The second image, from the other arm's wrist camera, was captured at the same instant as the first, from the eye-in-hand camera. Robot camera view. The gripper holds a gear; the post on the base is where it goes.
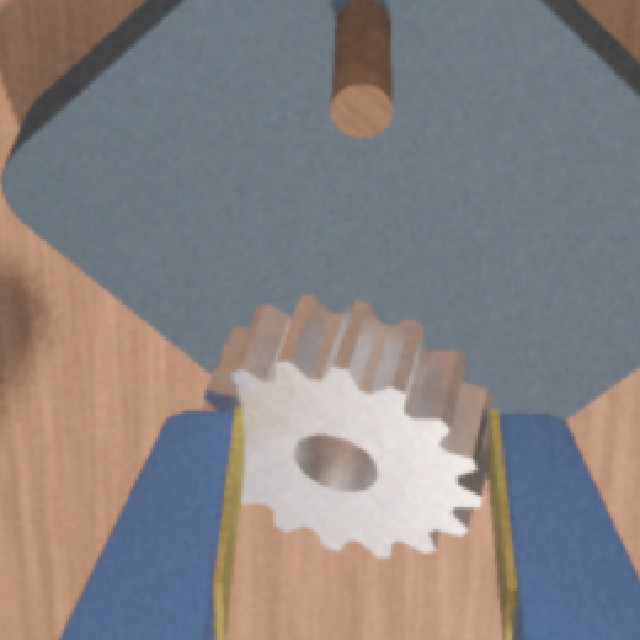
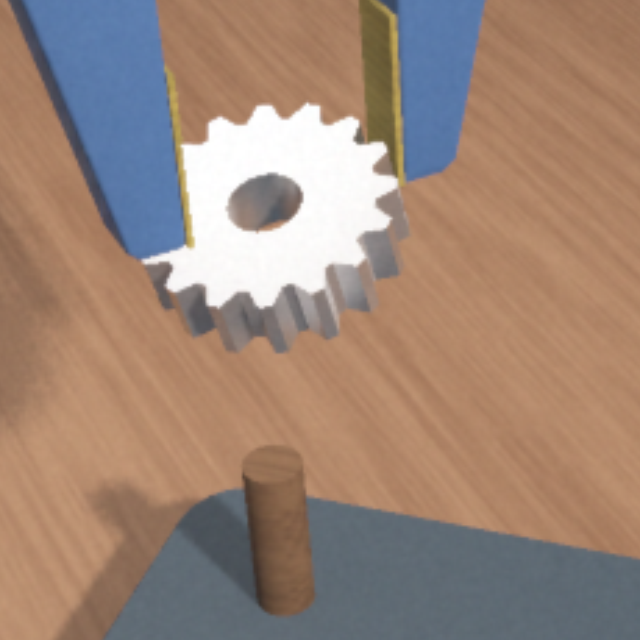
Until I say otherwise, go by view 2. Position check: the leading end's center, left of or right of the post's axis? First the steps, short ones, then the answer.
Leading end at (281, 250), post at (272, 463)
Gap along the axis ≈ 37.0 mm
Pushed straight on, it lands at (305, 509)
Its miss has a component of 28.8 px right
Scale that way ≈ 8.29 px/mm
Offset = 28.8 / 8.29 = 3.5 mm
So: right
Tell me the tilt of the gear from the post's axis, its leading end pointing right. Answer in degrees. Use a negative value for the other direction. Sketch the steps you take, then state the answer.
Leading end at (281, 250)
10 mm back along its center line: (259, 188)
If it were straight, that would be at (273, 170)
The difference has a component of 15.8 px left
At about 9.55 px/mm, that's 15.8 / 9.55 = 1.7 mm
Its tail end leans asin(1.7 / 10) = 10° that way, so its leading end points right
So: +10
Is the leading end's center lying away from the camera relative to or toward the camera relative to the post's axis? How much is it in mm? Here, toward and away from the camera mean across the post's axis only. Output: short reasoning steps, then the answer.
View 2: leading end at (281, 250), post at (272, 463)
View 1: leading end at (356, 396), post at (361, 111)
Let g be the gap along the axis, d the offset away from view 2's camera, and s the offset to the right in view 2
s ≈ 3.5 mm
In view 2 it looks 23.0 mm out along the axis: 0.78 g + 0.62 d - 0.01 s = 23.0
In view 1 it looks 28.1 mm out along the axis: 0.53 g - 0.8 d + 0.29 s = 28.1
Solving: g = 37.0 mm, d = -9.4 mm
So: 9.4 mm toward
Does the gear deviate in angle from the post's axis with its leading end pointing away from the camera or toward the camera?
away
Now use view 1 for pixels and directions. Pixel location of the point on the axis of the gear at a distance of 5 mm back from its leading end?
(343, 438)
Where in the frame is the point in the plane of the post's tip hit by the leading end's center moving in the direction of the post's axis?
(360, 181)
